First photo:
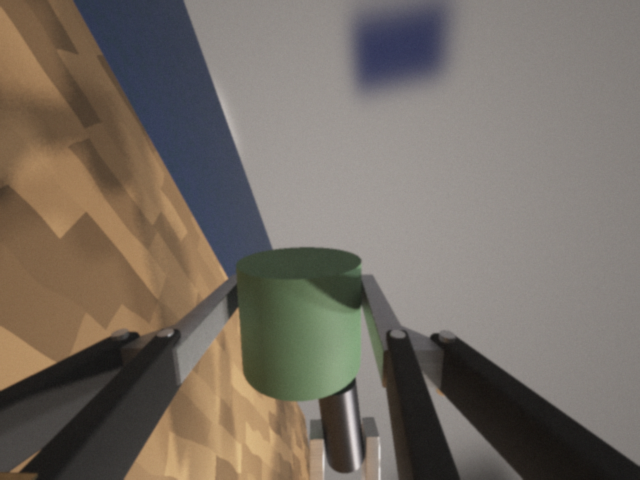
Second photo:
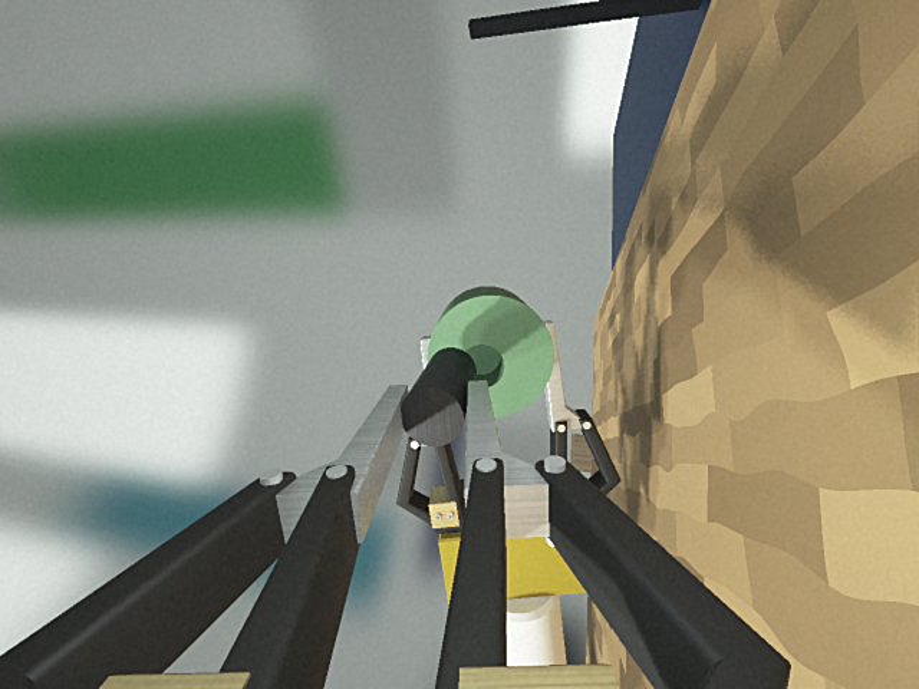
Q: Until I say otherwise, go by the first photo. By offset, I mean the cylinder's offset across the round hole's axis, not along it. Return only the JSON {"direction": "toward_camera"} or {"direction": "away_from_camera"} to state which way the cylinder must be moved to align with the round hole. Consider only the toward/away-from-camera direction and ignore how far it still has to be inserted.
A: {"direction": "toward_camera"}

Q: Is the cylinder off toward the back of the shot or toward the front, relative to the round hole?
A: Toward the back

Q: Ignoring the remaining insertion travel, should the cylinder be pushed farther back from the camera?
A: No.

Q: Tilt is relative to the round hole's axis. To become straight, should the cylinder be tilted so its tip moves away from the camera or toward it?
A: It should be tilted so its tip moves toward the camera.

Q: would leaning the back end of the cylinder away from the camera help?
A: yes

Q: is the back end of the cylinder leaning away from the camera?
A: no

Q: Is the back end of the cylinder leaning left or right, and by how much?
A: Right, 6°

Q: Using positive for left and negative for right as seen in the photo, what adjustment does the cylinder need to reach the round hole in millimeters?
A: +13.6 mm
